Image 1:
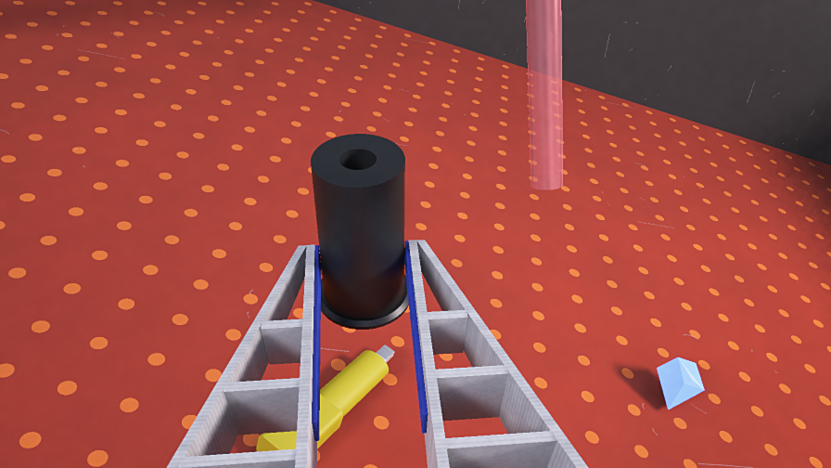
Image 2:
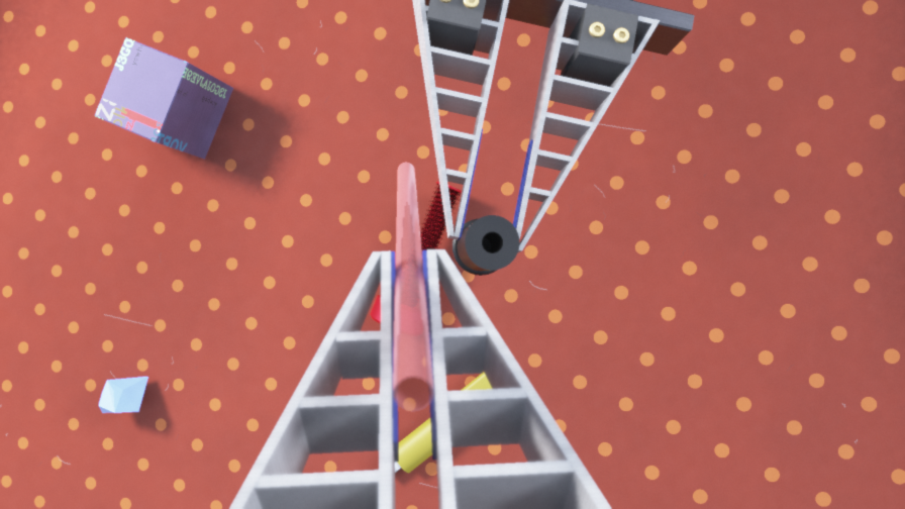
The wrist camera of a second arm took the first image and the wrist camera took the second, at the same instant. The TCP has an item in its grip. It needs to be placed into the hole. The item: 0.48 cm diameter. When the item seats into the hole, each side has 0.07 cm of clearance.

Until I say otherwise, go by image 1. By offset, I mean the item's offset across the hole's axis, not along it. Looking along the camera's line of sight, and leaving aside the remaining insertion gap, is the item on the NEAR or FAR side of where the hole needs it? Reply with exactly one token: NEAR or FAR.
NEAR
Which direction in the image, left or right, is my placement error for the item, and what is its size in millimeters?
Right, 31 mm
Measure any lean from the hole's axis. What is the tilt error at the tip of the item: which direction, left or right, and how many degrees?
Right, 7°
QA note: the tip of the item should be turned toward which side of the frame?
Left
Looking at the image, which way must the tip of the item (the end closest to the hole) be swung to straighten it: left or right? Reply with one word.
left
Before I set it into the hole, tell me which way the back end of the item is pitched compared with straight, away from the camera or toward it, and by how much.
Away from the camera by 19°
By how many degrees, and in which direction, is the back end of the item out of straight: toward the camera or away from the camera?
19°, away from the camera
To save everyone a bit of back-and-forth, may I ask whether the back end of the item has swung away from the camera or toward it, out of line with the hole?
Away
